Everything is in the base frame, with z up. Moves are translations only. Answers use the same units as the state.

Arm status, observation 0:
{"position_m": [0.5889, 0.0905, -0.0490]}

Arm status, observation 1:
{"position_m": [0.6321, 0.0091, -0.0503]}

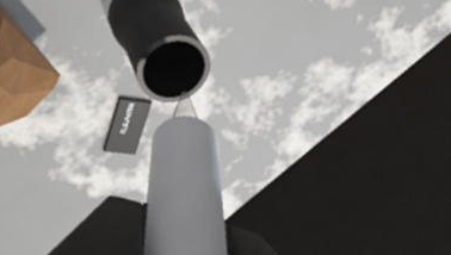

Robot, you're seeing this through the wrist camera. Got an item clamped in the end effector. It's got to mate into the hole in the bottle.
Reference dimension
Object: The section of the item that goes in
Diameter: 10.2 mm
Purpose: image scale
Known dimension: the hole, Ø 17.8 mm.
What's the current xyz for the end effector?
[0.6321, 0.0091, -0.0503]

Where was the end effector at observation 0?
[0.5889, 0.0905, -0.0490]

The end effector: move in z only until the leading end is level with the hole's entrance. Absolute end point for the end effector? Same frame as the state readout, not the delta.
[0.6321, 0.0091, -0.0572]
